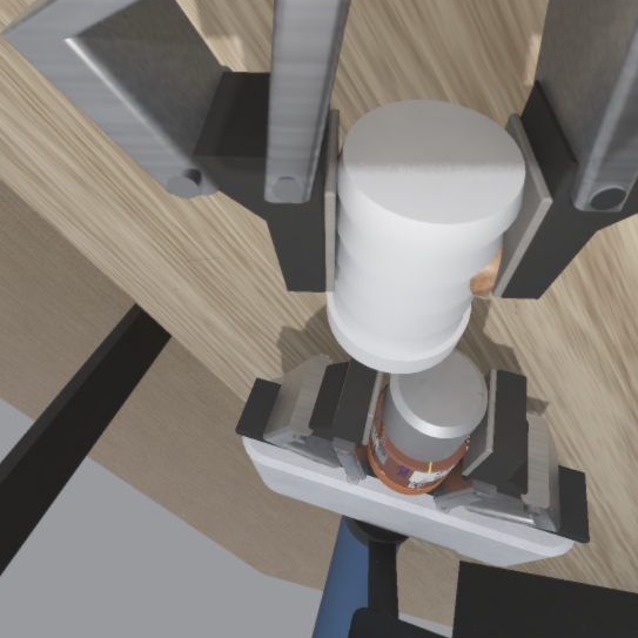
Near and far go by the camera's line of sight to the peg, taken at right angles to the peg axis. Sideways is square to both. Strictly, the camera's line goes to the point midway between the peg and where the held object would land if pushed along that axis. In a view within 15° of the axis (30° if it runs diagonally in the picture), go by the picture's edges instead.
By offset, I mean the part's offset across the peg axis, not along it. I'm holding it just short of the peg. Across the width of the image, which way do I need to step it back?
To the right.
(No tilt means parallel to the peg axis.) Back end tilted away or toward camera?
toward
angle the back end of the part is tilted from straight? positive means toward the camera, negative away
+2°
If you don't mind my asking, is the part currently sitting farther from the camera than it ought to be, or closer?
farther
